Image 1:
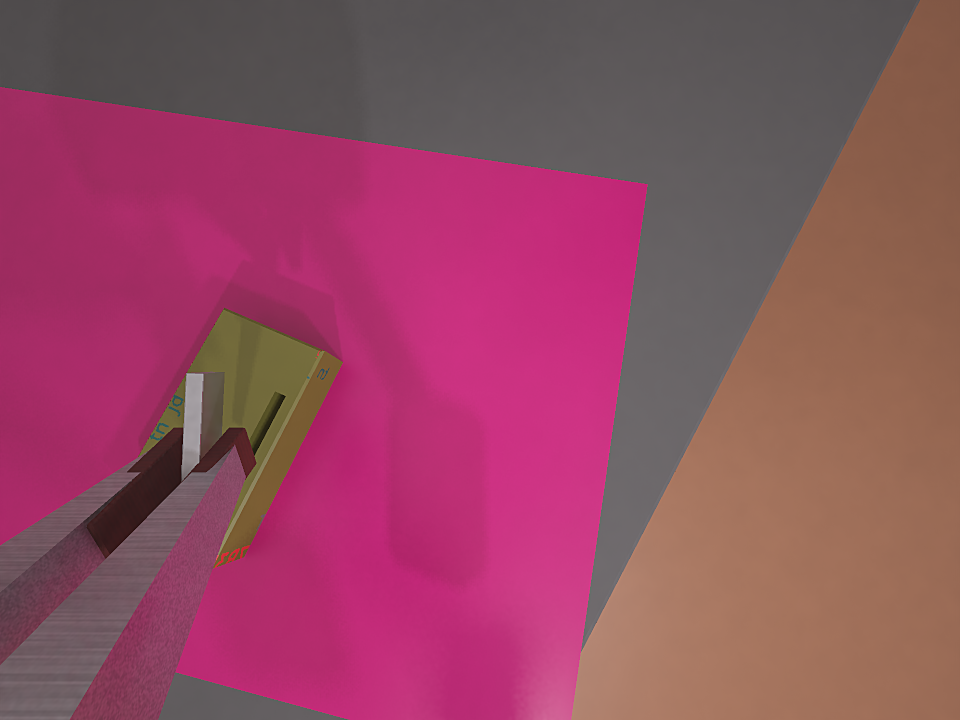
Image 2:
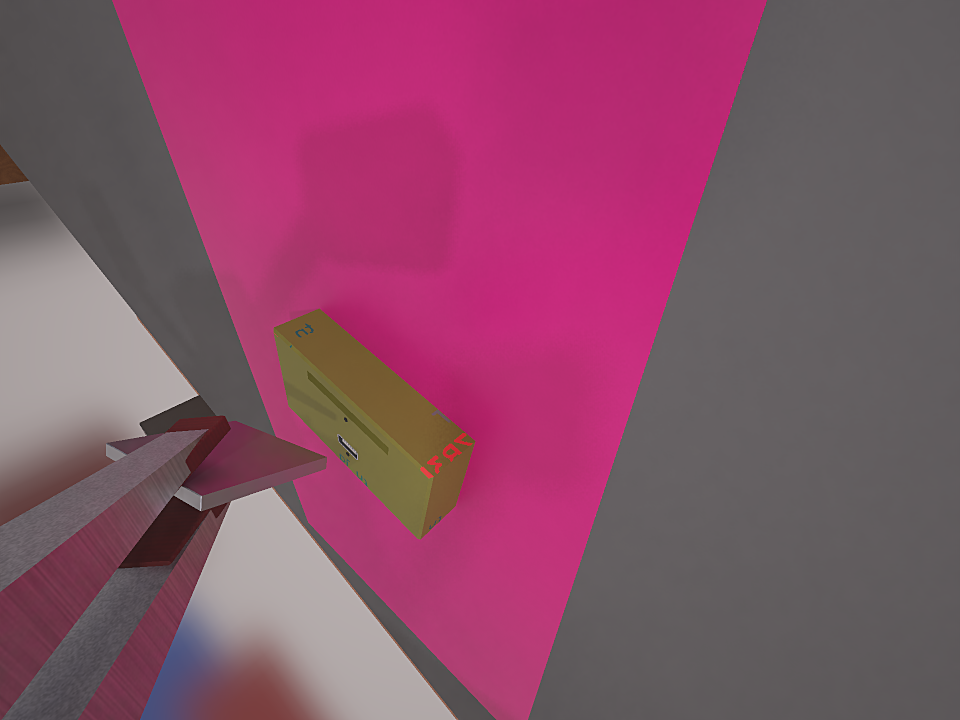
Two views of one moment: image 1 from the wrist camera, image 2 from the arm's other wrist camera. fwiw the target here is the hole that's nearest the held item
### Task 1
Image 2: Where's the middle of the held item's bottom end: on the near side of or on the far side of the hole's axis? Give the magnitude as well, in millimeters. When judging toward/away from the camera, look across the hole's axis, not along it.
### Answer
far side, 0.5 mm
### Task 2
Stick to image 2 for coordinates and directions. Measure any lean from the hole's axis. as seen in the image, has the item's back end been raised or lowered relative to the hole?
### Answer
it's been raised.
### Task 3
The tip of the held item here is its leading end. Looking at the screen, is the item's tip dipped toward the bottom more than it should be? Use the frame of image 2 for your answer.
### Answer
Yes
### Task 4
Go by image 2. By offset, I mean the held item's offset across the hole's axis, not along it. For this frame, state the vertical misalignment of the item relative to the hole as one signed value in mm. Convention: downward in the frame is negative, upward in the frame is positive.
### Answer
+2.8 mm
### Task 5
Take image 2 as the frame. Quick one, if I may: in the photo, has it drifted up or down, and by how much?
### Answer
Up, 2.8 mm
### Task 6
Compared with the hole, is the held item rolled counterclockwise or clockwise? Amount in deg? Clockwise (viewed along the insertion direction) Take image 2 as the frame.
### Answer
counterclockwise, 23°
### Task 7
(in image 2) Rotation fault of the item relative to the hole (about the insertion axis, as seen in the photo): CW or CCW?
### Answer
CCW
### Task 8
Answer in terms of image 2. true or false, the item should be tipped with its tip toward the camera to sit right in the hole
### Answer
true
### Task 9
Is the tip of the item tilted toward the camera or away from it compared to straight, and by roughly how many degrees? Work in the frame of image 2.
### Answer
Away from the camera, 25°
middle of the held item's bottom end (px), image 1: (214, 441)
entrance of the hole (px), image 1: (251, 449)
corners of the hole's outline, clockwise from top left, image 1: (275, 391), (285, 396), (225, 510), (214, 504)
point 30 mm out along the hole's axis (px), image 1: (201, 446)
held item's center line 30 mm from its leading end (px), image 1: (197, 457)
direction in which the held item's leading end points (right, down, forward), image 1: [-0.41, 0.00, 0.91]
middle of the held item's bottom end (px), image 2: (277, 442)
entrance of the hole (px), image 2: (345, 411)
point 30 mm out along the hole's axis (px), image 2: (273, 455)
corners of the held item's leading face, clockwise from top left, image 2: (235, 420), (327, 456), (326, 468), (235, 430)
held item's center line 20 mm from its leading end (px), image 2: (220, 456)
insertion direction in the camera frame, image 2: [0.64, -0.45, 0.62]
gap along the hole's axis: 26.4 mm
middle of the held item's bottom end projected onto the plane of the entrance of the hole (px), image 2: (341, 405)
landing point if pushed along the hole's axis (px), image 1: (256, 444)
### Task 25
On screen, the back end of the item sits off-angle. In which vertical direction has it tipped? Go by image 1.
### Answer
Down
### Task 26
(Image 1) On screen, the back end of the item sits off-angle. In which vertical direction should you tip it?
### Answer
Up
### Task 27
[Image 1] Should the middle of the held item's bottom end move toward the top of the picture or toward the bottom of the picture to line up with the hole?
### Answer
down
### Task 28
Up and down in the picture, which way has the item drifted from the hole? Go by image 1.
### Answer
Up
